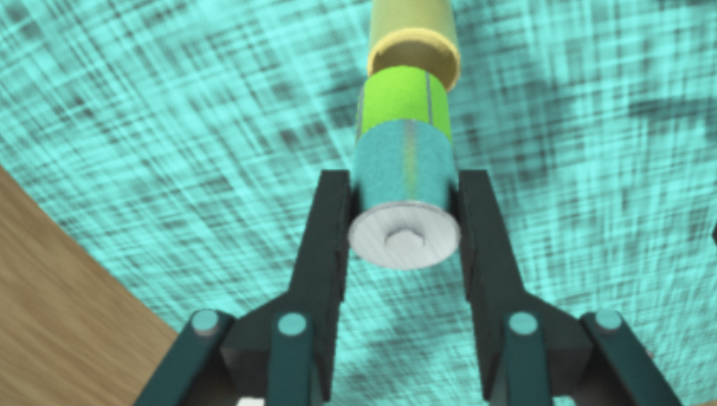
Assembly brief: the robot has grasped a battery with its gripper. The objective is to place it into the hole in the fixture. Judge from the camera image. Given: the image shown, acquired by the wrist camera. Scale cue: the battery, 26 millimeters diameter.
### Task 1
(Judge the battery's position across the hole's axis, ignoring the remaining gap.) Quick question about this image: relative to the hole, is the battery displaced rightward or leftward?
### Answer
It's displaced leftward.
